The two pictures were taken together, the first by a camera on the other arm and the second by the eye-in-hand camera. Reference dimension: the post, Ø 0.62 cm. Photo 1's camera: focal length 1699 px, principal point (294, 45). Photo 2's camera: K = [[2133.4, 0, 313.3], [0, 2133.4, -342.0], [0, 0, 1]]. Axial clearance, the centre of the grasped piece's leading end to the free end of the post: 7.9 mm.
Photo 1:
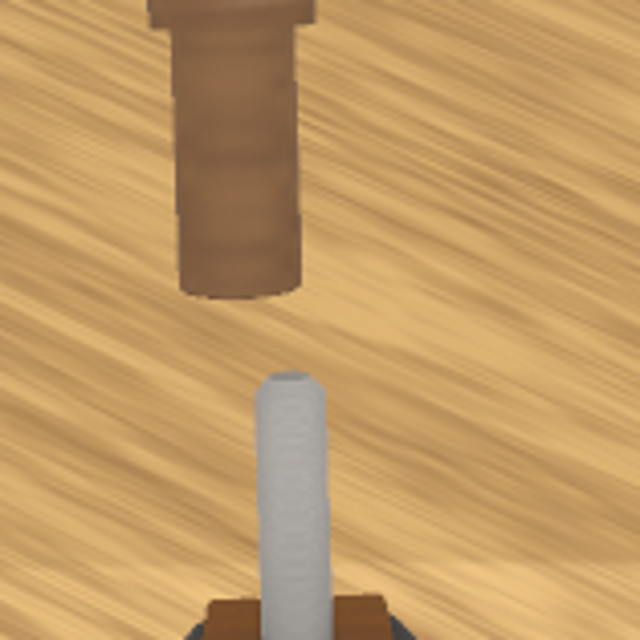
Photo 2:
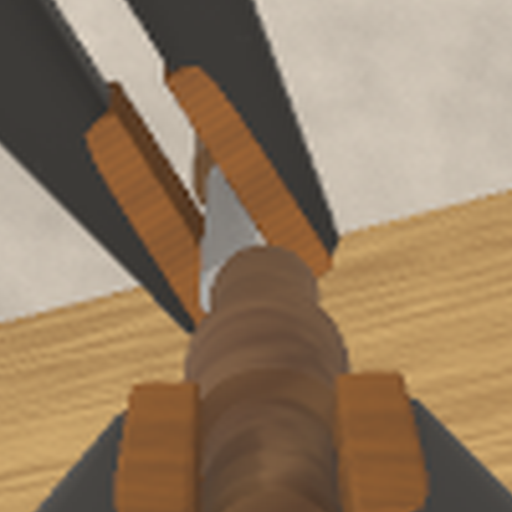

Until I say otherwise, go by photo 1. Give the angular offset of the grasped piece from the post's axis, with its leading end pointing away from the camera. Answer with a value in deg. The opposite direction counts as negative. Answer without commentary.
0.0

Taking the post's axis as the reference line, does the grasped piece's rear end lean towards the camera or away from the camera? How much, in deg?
0.0°
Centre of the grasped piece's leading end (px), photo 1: (240, 287)
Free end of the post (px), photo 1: (289, 376)
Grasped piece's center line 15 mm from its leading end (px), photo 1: (235, 114)
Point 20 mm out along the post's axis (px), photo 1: (282, 146)
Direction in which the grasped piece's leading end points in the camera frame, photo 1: [0.03, 1.00, 0.06]
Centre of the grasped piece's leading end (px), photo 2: (264, 298)
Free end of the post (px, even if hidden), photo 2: (229, 297)
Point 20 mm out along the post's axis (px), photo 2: (228, 358)
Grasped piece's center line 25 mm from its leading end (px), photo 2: (267, 379)
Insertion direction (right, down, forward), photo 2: [-0.03, 0.02, 1.00]
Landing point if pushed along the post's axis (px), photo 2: (263, 277)
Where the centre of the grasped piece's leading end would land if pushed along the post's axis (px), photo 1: (243, 377)
